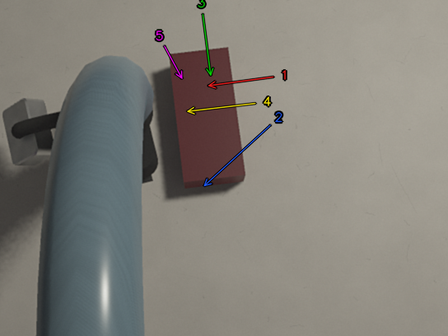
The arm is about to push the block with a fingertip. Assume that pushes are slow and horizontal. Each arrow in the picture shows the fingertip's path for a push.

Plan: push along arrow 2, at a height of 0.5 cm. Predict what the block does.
It slides, and turns clockwise by about 30° (seen from above).
